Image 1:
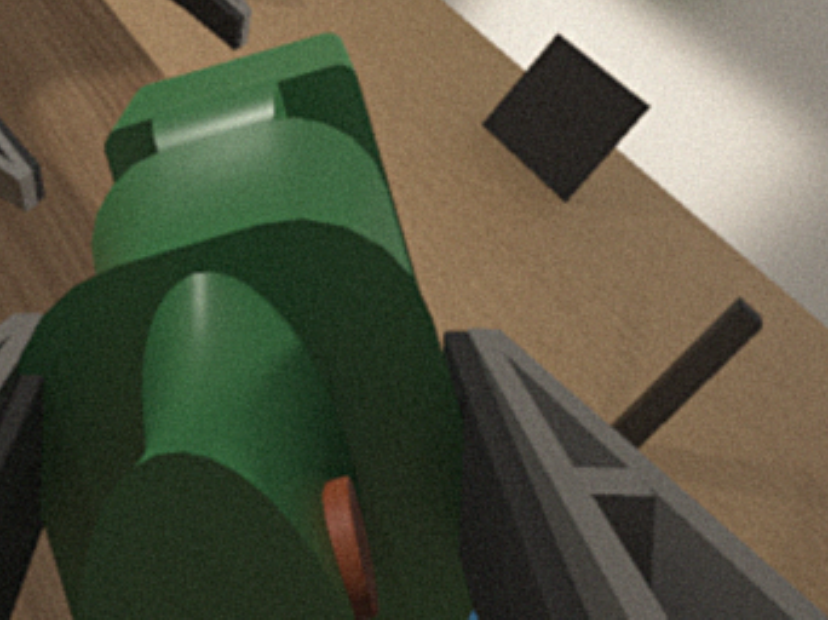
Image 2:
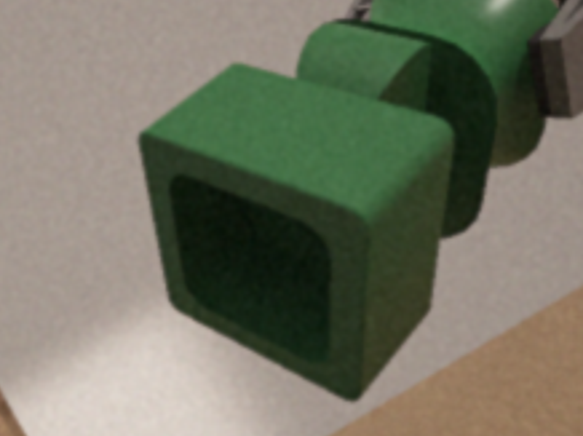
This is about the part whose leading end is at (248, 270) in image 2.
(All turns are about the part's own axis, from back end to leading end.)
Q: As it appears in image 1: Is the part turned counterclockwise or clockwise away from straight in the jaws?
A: Counterclockwise
